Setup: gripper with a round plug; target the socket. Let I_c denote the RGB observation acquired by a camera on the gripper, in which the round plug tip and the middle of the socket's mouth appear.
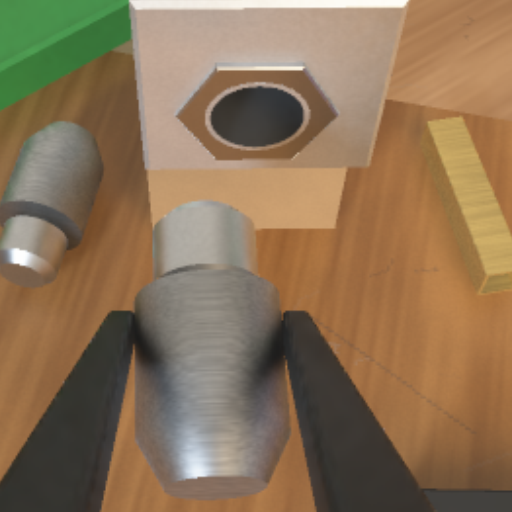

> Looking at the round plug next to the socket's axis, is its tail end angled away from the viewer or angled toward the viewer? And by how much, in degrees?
away, 4.6°
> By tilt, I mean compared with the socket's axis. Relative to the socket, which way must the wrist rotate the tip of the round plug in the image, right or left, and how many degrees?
Right, 1.5 degrees
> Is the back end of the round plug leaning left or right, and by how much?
Right, 1.5°
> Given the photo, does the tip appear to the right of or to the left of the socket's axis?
left
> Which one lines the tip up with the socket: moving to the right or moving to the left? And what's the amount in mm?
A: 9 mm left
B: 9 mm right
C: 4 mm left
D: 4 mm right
B
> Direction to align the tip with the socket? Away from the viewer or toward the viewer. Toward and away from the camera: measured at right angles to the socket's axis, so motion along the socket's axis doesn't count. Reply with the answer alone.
away
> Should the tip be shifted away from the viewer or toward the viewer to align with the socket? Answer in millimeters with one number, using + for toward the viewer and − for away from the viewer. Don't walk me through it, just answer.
-7
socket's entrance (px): (257, 117)
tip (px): (203, 218)
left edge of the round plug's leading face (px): (167, 220)
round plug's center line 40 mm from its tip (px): (215, 477)
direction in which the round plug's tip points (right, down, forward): [-0.04, -0.89, 0.45]
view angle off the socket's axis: 50.4°
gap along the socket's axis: 25 mm
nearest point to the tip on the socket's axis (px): (263, 239)
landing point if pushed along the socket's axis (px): (201, 94)
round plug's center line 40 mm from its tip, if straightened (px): (206, 470)
